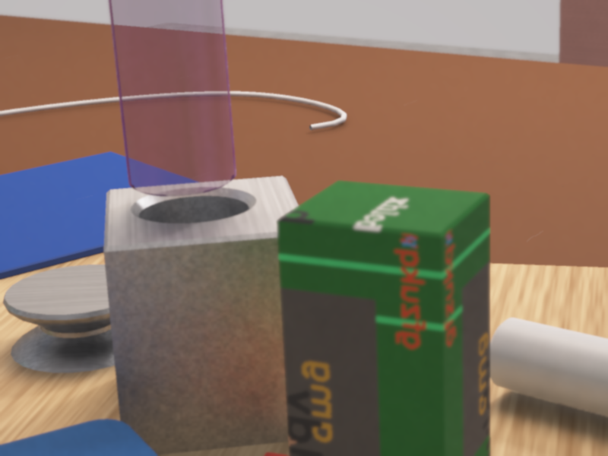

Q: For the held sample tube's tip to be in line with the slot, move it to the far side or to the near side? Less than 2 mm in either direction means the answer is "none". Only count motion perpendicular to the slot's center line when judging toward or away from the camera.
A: none

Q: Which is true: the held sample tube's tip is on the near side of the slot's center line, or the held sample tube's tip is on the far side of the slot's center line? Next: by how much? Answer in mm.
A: Far side, 0.9 mm

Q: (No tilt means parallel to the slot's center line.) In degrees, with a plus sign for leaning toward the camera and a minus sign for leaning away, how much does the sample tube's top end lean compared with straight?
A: +2°

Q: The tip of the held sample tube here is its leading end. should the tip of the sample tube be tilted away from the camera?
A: no

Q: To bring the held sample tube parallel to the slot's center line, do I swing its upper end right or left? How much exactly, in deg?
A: Right, 1°

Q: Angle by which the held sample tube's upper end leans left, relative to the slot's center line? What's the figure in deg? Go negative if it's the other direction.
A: 1

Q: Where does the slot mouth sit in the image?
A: [193, 204]

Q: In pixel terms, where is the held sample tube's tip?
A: [183, 181]

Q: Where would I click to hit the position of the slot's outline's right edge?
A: [248, 200]

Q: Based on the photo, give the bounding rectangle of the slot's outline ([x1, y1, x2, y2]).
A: [138, 189, 248, 221]

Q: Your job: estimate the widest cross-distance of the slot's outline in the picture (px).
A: 111 px

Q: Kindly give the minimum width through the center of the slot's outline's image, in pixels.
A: 31 px

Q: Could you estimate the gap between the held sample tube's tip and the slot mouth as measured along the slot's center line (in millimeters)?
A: 6.4 mm

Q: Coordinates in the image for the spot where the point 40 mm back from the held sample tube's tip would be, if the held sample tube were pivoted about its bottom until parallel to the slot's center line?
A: [171, 31]

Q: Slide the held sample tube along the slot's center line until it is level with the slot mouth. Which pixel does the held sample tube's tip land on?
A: [184, 204]
